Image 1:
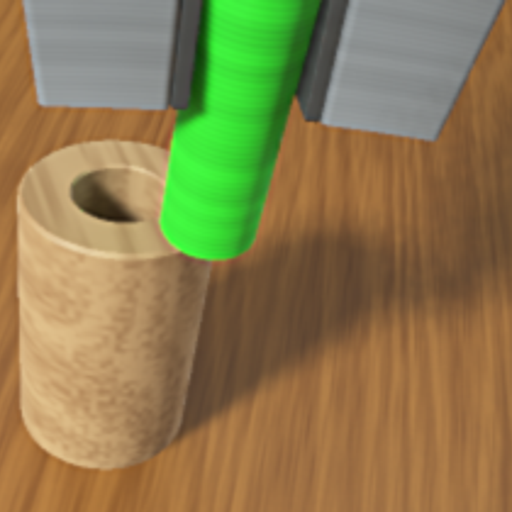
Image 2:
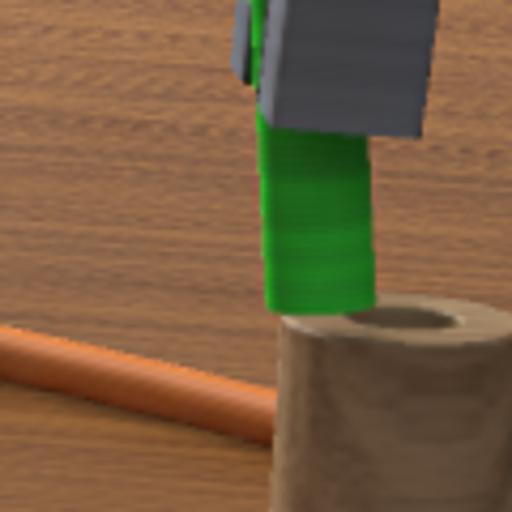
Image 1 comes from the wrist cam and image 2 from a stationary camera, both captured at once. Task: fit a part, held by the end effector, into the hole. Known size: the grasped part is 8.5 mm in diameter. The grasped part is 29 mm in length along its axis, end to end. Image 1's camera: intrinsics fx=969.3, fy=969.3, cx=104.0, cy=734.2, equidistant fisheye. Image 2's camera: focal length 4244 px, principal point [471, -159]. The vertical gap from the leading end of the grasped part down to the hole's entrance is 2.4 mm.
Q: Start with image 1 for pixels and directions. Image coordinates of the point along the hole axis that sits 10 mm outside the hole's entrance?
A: [128, 106]

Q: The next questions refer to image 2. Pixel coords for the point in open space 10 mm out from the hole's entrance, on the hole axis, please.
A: [411, 191]

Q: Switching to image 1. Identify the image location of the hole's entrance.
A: [120, 192]

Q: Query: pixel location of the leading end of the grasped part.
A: [208, 225]

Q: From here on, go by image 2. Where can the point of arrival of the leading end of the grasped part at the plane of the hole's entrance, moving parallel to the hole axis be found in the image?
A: [319, 334]

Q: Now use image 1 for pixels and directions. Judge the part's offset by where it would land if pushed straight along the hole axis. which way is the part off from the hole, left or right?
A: right

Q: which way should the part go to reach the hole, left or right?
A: left

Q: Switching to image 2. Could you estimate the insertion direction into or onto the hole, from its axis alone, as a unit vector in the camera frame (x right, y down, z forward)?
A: [-0.06, 0.99, 0.09]

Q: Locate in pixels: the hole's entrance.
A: [403, 317]

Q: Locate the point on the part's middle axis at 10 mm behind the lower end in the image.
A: [315, 175]

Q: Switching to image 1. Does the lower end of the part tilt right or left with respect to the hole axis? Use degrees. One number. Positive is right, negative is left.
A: -1

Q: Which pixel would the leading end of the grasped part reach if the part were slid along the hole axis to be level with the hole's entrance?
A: [204, 245]

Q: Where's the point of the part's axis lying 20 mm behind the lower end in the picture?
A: [247, 45]

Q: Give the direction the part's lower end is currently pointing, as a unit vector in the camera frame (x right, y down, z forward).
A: [-0.06, 0.26, 0.96]

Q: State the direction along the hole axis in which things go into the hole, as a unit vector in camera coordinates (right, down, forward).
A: [-0.06, 0.36, 0.93]

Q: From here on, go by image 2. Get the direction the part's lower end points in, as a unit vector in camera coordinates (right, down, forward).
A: [0.04, 0.99, 0.11]

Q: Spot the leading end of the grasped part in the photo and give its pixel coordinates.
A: [321, 303]

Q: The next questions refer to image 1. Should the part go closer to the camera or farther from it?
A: Farther

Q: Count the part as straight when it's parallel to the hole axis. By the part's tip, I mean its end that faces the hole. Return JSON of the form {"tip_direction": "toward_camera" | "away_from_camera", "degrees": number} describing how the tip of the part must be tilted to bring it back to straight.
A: {"tip_direction": "toward_camera", "degrees": 6}
